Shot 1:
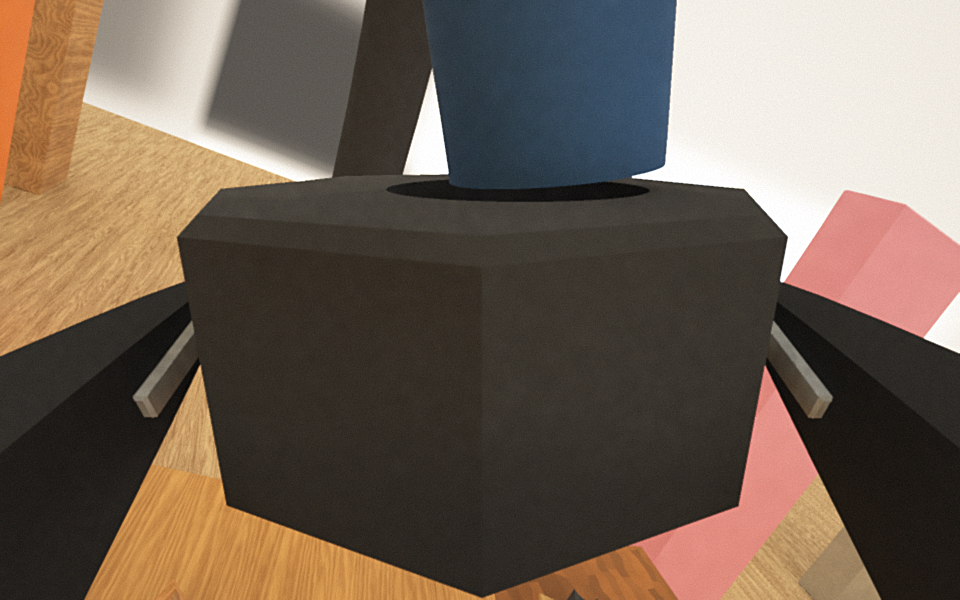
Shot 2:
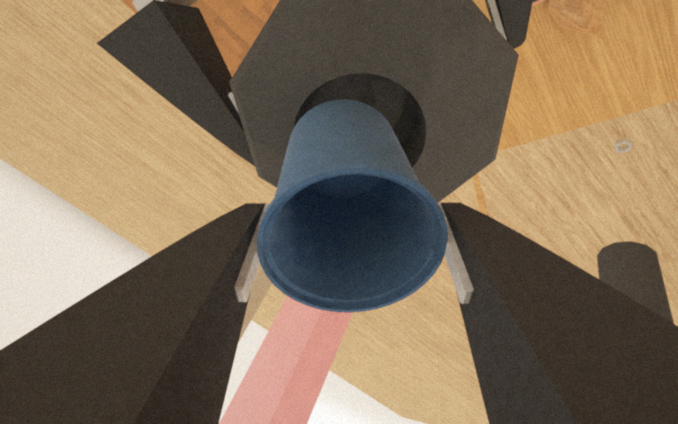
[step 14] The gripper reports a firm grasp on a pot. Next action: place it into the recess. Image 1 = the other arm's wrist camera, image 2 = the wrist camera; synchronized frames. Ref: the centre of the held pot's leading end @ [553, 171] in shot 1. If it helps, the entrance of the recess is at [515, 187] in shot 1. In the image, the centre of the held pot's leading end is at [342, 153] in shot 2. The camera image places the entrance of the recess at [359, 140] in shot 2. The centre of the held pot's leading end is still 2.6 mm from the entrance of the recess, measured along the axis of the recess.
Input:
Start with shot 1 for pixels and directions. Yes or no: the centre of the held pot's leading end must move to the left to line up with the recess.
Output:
Yes
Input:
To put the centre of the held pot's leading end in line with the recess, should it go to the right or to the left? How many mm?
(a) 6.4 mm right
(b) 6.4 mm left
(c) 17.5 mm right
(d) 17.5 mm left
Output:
b
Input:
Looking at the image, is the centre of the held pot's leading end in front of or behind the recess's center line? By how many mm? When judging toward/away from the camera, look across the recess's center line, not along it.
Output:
Behind, 1.1 mm
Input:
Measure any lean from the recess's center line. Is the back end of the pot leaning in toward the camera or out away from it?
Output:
toward
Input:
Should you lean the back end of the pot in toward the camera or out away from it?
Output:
away
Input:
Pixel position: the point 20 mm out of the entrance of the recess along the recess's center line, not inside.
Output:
[518, 58]
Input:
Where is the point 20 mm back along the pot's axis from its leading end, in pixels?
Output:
[548, 40]
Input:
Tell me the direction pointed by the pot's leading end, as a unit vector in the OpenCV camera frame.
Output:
[0.10, 0.93, 0.35]
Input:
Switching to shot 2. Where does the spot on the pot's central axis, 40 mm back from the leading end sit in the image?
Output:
[350, 228]
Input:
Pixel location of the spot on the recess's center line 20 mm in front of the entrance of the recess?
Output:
[360, 175]
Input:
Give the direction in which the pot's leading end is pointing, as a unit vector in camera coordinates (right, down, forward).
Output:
[-0.04, -0.59, 0.81]
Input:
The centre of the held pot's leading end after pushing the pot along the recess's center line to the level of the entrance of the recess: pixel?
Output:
[342, 149]
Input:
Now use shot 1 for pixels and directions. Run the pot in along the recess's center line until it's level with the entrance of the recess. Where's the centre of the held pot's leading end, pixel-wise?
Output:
[553, 186]
